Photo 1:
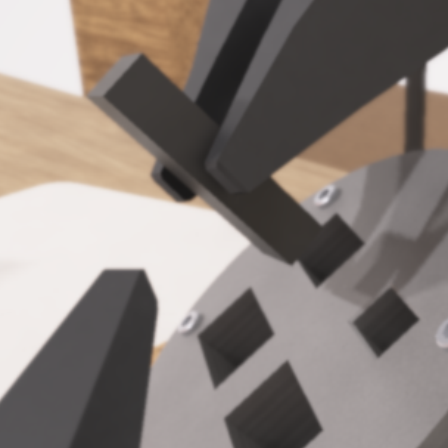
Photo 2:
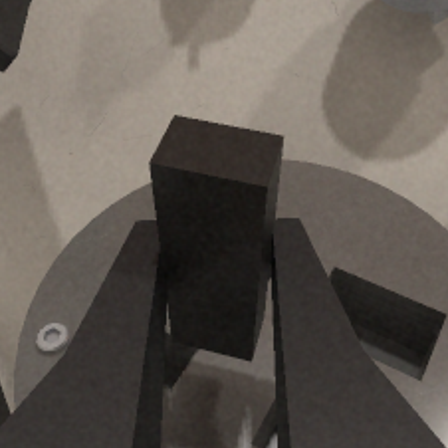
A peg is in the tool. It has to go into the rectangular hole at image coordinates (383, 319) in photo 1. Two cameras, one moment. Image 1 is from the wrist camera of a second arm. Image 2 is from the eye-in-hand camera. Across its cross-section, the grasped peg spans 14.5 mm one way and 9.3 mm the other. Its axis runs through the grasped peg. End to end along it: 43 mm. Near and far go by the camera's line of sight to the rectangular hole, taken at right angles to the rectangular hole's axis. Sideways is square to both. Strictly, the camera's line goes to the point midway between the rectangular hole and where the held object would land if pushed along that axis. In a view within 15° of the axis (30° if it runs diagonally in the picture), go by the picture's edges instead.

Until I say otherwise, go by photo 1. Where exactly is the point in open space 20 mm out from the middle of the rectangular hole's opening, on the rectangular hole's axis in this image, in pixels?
[315, 250]

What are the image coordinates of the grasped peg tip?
[292, 240]

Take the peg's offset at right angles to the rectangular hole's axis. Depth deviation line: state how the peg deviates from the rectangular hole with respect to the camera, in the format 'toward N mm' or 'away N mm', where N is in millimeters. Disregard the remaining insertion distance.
away 15.1 mm

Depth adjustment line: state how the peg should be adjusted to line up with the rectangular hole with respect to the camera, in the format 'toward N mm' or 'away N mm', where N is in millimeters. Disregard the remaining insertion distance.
toward 15.1 mm

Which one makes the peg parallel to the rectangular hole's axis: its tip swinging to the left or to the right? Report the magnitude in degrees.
left, 2°

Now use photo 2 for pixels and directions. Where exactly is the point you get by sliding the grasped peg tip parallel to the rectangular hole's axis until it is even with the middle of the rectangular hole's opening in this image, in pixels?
[222, 371]

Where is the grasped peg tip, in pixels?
[218, 329]

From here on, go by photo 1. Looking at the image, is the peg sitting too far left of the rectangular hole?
Yes

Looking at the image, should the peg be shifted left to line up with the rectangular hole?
No

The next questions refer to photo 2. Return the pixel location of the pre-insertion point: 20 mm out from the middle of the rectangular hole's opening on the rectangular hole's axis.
[139, 299]

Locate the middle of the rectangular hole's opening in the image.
[153, 350]

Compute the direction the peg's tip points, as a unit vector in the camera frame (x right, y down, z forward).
[-0.03, 0.63, 0.77]

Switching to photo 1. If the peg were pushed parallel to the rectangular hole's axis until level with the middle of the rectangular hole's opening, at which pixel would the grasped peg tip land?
[348, 297]

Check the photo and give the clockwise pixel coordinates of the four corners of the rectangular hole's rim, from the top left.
[350, 320], [389, 284], [418, 318], [376, 357]

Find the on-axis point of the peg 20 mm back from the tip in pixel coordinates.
[215, 169]

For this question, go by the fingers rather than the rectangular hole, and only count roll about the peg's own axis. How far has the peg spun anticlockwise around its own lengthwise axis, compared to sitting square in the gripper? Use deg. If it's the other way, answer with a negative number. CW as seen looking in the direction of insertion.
-15

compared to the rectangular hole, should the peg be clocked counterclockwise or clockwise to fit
clockwise

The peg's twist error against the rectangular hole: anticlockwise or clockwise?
The twist error is anticlockwise.
